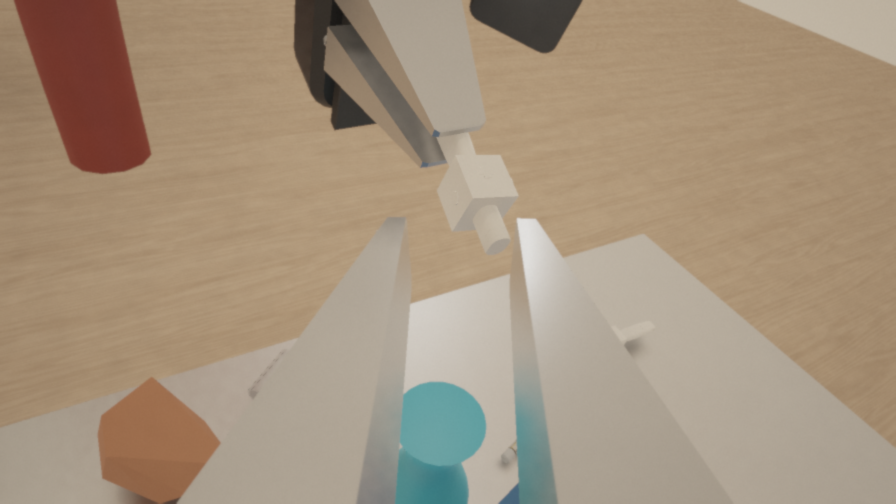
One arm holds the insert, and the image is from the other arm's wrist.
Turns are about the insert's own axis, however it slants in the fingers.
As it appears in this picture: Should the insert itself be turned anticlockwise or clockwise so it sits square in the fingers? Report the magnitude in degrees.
6° anticlockwise

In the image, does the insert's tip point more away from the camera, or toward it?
Toward

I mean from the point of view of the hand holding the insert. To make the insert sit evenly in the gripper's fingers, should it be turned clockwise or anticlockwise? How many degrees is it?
6° clockwise
